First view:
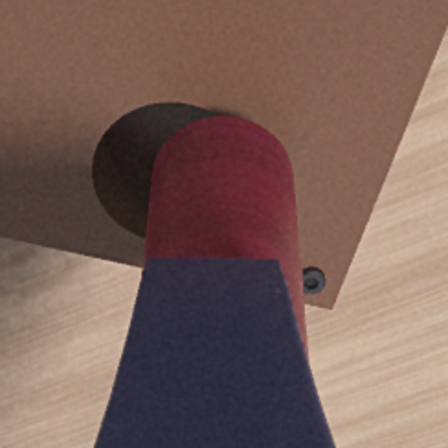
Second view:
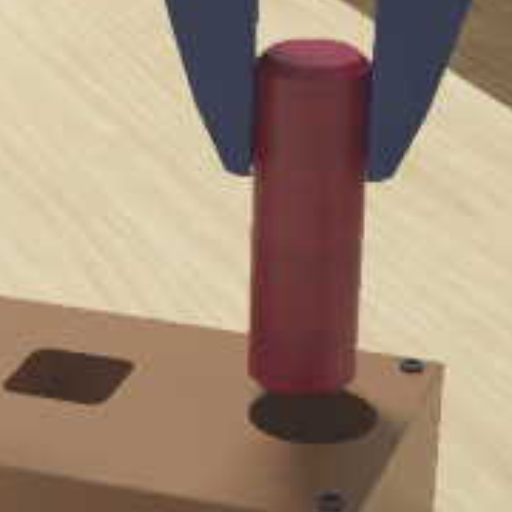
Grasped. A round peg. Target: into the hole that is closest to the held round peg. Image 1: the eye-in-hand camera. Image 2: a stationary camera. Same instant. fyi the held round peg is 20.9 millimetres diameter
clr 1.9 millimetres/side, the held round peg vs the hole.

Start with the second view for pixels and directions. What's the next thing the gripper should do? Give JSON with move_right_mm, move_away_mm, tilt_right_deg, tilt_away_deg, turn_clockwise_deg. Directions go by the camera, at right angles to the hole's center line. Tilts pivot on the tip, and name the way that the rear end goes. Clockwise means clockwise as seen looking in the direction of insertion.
{"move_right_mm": 2.5, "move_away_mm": -7.7, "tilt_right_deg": 0, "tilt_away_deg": 0, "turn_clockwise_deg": 0}
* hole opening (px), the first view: (172, 176)
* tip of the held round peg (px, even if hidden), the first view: (222, 173)
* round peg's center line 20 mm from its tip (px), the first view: (222, 249)
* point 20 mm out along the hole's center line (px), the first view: (166, 249)
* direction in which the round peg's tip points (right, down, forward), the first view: [0.01, -0.63, 0.78]
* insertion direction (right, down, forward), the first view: [0.01, -0.63, 0.78]
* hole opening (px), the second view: (313, 414)
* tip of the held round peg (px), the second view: (301, 379)
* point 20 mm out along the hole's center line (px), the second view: (317, 317)
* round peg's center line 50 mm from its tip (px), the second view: (311, 128)
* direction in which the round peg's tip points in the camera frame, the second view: [-0.02, 0.86, 0.51]
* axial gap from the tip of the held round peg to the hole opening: 3.6 mm
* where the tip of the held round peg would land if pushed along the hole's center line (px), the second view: (300, 396)
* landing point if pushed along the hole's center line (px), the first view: (223, 161)
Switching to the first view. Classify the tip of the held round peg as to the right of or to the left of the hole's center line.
right
